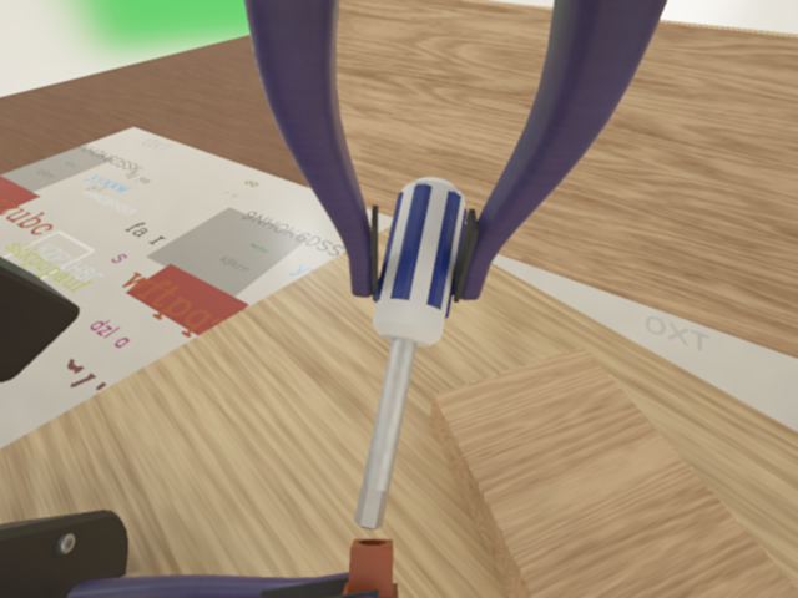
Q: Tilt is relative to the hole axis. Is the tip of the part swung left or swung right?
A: It's swung left.
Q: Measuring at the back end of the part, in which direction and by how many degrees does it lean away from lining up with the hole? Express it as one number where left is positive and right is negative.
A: -10°
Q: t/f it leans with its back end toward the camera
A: true
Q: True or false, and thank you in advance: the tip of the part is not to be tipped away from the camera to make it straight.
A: True
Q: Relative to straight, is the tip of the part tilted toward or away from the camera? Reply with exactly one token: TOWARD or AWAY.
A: AWAY
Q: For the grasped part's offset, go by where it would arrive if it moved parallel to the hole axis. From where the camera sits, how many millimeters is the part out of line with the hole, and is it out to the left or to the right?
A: 1 mm, to the left
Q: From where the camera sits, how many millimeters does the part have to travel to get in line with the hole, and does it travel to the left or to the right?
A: 1 mm, to the right
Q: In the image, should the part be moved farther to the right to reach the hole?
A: Yes
